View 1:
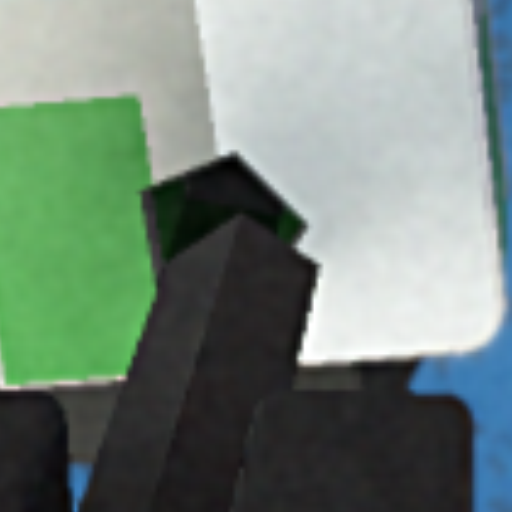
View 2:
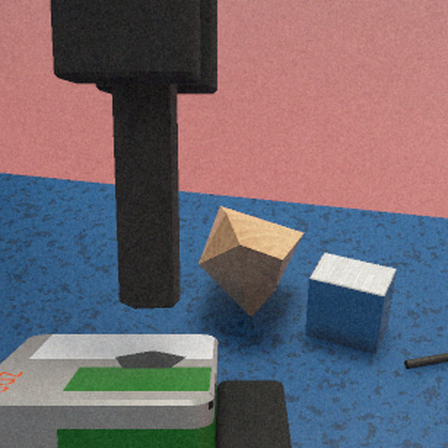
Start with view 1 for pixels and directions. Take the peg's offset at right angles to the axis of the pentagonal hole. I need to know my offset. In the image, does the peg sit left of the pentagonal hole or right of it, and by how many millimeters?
Right of it, 2.2 mm

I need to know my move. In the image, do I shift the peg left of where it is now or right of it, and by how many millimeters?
Left of it, 2.2 mm

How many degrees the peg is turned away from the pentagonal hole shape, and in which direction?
12° counterclockwise

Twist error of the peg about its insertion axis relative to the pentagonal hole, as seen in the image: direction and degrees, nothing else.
counterclockwise 12°

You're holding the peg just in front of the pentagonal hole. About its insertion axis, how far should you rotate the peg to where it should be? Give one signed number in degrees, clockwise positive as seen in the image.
+12°

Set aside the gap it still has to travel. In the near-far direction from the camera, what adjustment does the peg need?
Move it farther from the camera.
